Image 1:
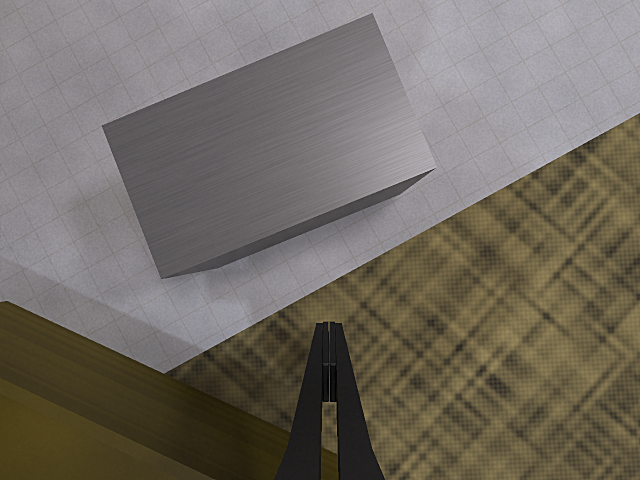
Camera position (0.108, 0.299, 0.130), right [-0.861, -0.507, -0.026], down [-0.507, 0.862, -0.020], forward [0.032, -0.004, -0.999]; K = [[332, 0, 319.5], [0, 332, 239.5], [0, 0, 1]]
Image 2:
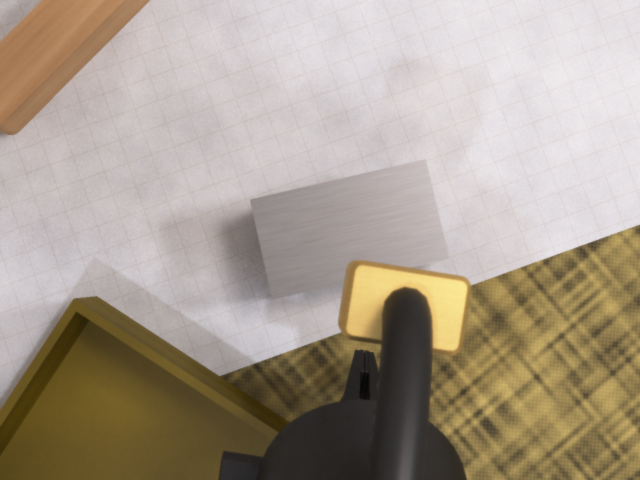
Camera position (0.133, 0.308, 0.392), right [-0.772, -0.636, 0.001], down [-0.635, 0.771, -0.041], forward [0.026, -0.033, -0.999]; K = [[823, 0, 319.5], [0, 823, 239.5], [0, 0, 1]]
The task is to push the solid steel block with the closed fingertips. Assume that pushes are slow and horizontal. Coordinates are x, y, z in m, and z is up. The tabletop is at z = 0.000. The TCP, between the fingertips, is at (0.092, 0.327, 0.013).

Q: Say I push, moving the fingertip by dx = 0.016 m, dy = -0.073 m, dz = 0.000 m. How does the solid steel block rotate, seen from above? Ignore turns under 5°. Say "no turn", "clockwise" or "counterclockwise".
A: counterclockwise

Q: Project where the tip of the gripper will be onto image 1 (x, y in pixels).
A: (394, 134)

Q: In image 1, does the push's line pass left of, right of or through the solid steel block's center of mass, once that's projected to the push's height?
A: Right of it
